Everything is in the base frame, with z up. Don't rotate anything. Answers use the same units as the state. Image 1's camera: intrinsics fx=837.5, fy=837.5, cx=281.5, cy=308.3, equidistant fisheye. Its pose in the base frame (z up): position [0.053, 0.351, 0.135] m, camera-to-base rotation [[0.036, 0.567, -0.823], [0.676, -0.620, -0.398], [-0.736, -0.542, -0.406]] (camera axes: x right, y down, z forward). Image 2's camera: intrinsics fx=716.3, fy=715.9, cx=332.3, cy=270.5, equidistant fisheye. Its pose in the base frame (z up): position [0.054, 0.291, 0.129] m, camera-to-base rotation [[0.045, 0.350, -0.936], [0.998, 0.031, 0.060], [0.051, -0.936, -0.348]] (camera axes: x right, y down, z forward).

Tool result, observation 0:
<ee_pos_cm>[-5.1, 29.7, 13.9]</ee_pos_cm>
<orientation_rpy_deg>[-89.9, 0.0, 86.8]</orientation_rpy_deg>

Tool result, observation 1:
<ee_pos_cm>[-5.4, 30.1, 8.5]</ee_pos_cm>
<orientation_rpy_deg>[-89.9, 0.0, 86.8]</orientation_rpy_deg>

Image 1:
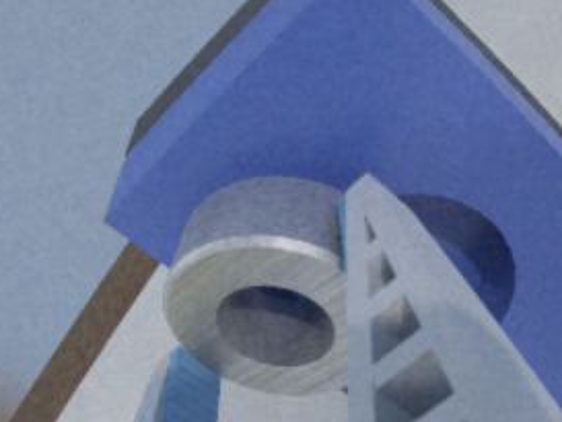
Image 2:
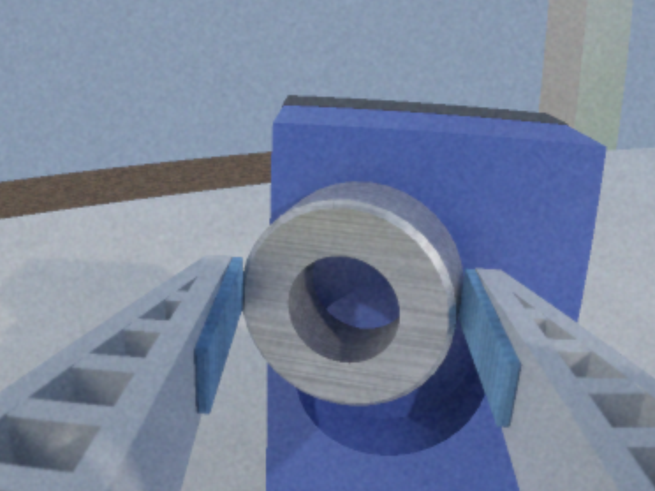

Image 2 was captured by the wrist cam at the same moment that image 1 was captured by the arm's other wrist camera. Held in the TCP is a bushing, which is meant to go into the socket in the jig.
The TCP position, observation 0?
[-5.1, 29.7, 13.9]
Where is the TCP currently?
[-5.4, 30.1, 8.5]
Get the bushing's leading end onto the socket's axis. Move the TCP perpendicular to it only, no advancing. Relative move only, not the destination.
[0.0, 0.7, -2.1]
